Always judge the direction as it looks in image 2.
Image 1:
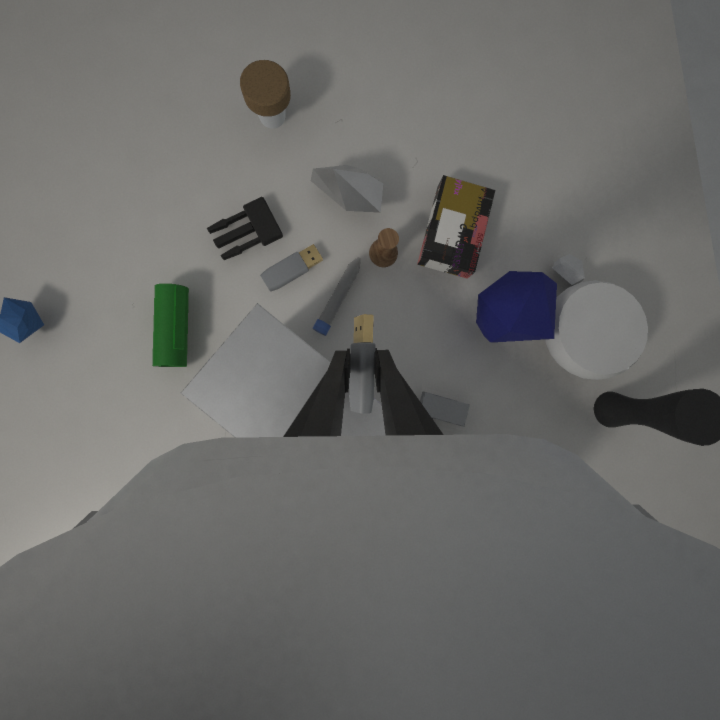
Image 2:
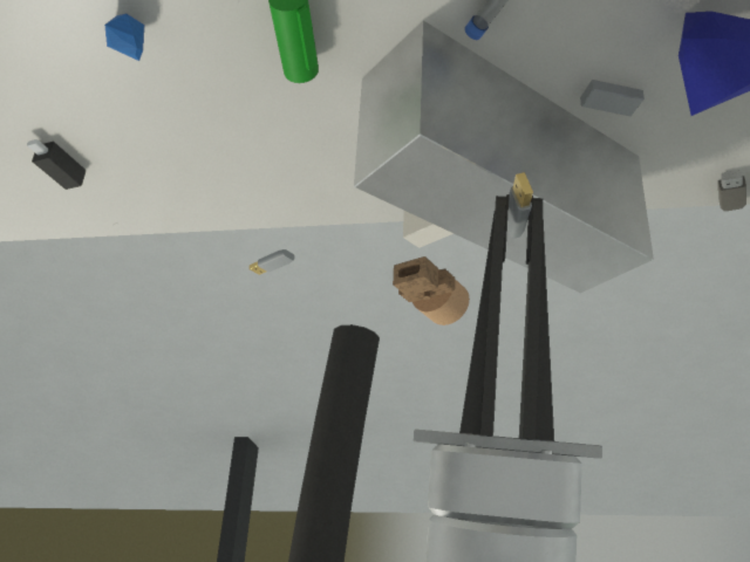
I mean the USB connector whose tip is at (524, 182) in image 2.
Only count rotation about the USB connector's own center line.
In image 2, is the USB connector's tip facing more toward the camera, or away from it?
toward

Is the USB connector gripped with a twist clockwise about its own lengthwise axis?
no

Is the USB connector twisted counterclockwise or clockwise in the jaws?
counterclockwise
